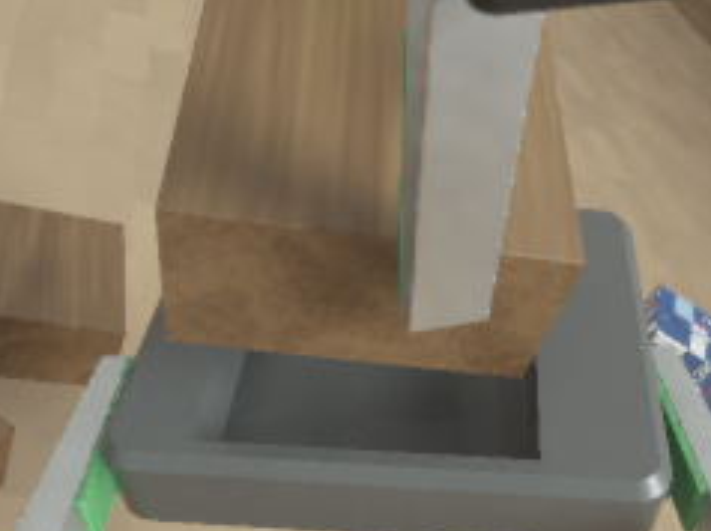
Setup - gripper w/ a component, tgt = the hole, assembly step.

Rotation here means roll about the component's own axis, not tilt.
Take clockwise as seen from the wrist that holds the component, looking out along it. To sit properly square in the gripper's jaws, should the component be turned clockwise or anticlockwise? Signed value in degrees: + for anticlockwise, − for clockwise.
12
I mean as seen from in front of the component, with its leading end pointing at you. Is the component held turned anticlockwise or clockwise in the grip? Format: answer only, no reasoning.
Anticlockwise
